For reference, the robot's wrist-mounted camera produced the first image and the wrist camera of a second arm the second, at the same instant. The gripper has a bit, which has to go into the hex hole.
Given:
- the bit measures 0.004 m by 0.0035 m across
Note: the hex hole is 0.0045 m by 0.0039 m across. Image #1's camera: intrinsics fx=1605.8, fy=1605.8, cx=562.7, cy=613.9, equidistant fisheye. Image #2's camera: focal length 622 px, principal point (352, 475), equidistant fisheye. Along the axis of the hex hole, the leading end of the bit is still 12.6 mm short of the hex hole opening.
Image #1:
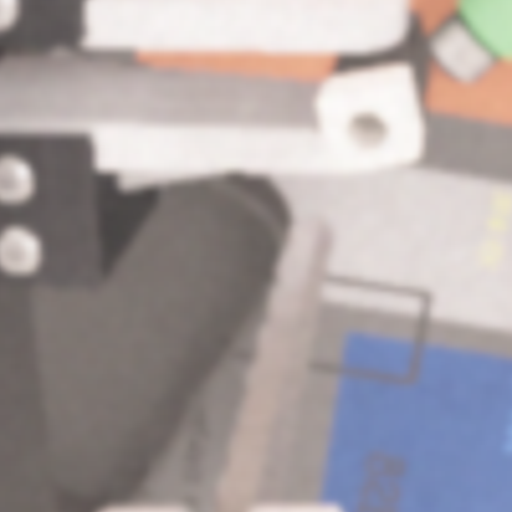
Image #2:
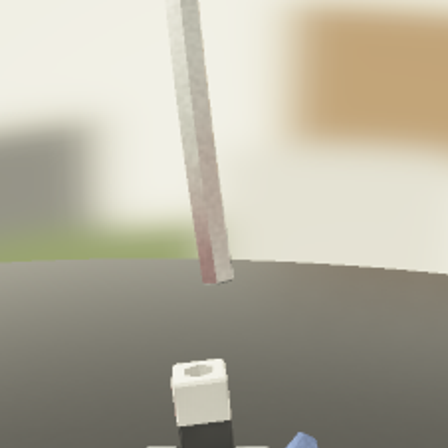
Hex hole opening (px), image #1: (367, 131)
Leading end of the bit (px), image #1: (311, 234)
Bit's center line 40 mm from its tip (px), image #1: (254, 469)
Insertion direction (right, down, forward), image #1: [-0.01, -0.63, 0.78]
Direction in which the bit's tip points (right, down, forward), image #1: [-0.05, -0.56, 0.82]
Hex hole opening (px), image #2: (198, 370)
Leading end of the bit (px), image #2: (218, 281)
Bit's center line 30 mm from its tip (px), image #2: (185, 31)
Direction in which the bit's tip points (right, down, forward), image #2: [0.09, 0.86, 0.50]
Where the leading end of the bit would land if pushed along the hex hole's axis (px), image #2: (227, 379)
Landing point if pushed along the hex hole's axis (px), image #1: (329, 175)
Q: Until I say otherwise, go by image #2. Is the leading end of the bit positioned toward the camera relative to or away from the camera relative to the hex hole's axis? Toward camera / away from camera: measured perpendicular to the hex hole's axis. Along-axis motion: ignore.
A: Toward
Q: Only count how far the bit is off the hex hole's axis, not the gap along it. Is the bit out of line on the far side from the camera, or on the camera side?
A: On the camera side, 4.3 mm.
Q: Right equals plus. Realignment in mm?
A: -3.6 mm
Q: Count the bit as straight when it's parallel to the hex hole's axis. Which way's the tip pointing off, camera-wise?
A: Toward the camera.
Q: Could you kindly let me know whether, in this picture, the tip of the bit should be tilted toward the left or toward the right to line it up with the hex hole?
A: The tip should be tilted toward the left.
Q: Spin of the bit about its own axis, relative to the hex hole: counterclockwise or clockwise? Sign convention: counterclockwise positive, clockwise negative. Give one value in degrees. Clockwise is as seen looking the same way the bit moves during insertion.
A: -6
